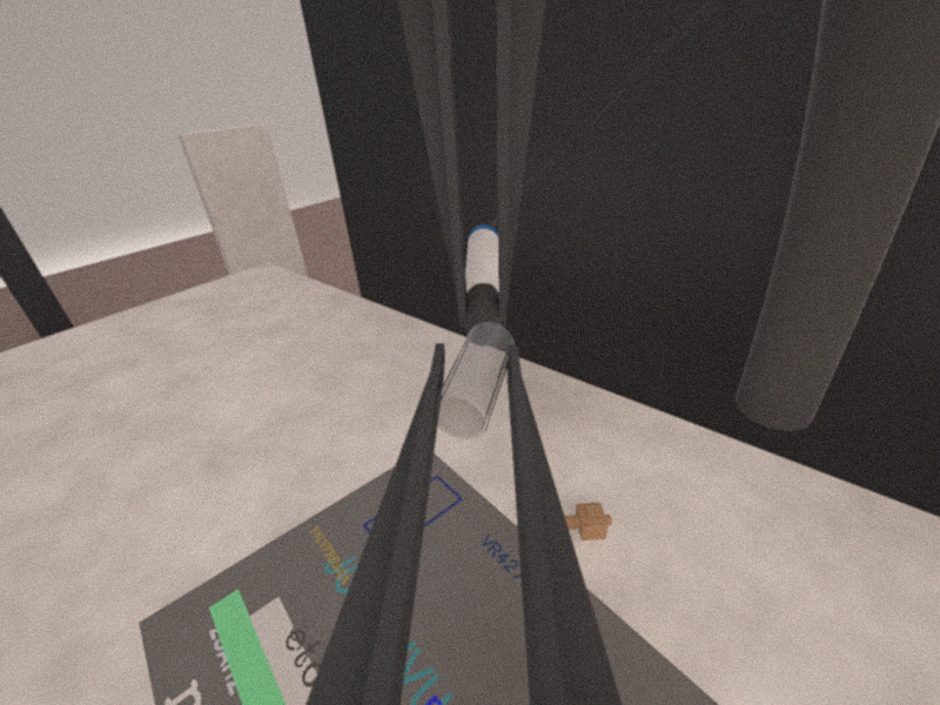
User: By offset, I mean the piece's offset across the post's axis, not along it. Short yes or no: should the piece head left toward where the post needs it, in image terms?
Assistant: Yes
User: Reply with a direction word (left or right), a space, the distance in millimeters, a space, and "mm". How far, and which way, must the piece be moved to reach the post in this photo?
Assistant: left 2.6 mm
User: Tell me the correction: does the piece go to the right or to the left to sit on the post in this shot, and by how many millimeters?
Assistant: To the left, 2.6 millimeters
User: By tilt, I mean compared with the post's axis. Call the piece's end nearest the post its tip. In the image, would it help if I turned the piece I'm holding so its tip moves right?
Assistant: No
